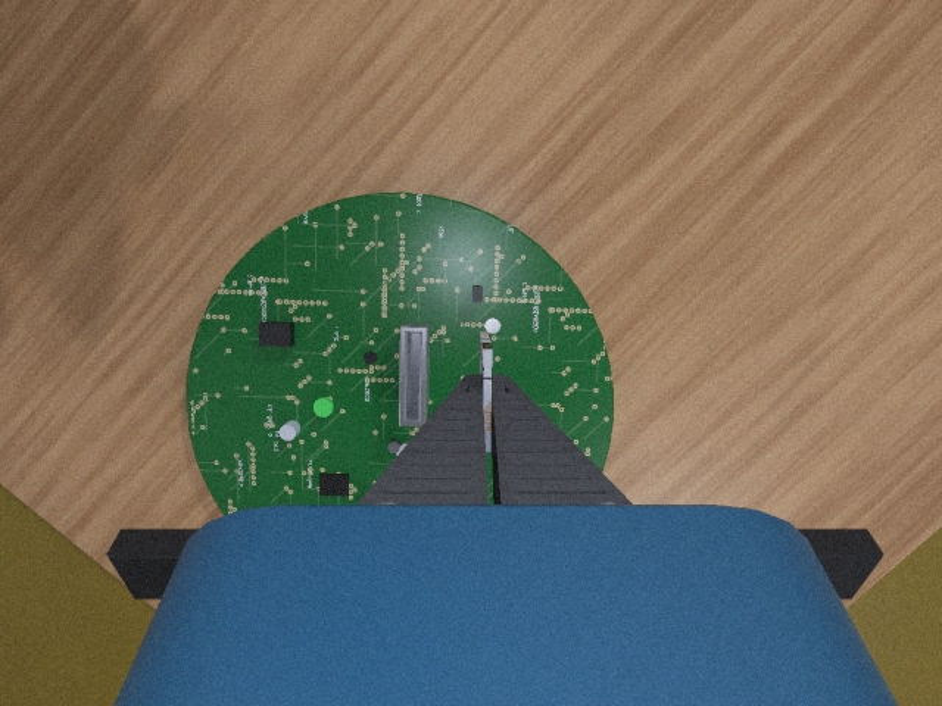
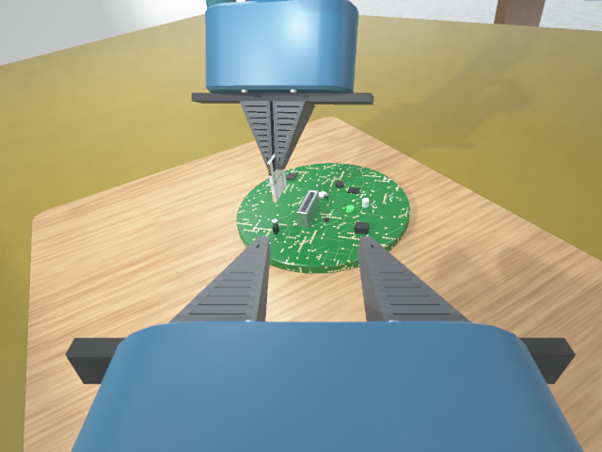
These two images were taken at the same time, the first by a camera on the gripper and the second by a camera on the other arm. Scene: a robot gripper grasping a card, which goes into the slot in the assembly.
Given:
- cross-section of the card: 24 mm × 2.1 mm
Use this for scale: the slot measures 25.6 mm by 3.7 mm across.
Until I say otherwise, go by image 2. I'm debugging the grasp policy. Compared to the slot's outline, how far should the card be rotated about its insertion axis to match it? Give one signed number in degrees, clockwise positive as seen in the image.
2°
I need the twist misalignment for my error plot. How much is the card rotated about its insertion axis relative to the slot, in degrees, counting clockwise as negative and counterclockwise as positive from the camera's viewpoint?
2°
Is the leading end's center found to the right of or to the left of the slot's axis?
left
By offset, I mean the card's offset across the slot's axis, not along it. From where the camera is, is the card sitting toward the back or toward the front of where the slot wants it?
back
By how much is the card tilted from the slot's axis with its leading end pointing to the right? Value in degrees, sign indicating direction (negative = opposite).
0
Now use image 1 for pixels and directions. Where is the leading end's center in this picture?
[483, 374]
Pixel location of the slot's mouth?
[412, 377]
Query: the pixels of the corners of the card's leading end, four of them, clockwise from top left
[479, 331], [487, 331], [487, 416], [479, 416]
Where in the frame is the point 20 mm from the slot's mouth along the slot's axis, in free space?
[405, 392]
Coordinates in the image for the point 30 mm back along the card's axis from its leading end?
[487, 399]
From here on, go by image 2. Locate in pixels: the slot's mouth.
[307, 200]
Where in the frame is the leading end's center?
[280, 193]
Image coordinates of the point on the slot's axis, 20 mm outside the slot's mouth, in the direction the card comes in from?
[305, 177]
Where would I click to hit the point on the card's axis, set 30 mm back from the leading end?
[274, 157]
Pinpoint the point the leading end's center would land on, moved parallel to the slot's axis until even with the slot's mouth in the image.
[281, 200]
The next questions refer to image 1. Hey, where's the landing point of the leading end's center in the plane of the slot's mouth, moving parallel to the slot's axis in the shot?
[482, 370]
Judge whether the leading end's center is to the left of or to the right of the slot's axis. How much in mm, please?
right, 20.2 mm
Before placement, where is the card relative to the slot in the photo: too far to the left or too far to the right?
It's too far to the right.
